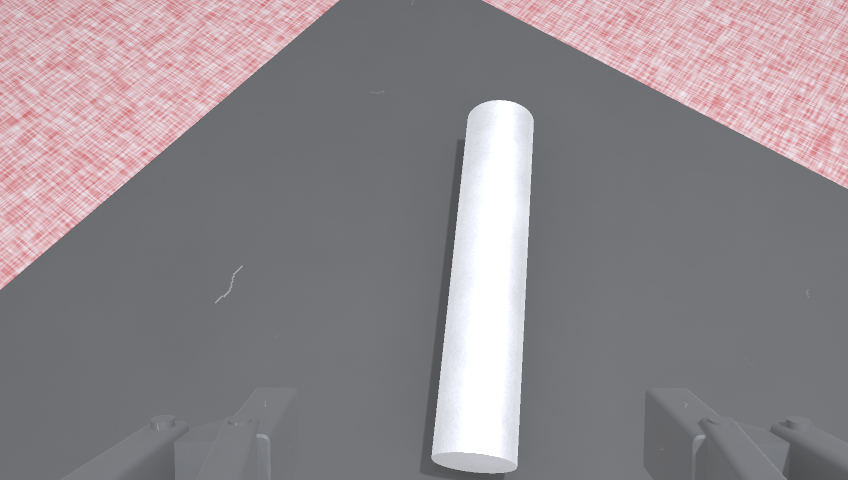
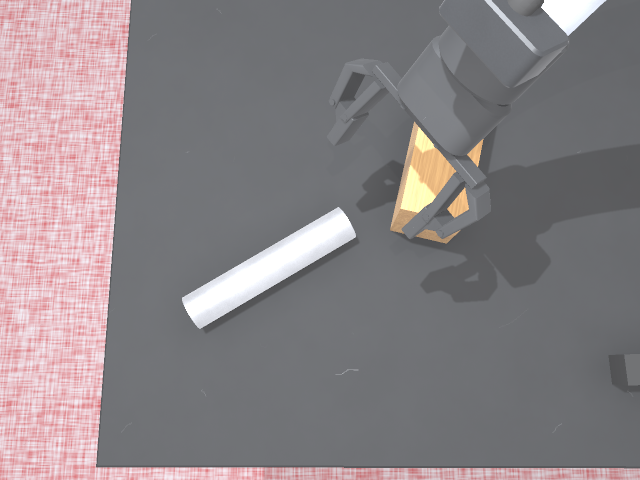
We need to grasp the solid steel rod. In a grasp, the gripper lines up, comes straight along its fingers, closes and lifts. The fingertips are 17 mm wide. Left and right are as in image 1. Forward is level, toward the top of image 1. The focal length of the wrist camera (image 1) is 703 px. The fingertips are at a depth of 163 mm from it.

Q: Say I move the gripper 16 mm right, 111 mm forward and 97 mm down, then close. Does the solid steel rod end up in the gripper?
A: No.
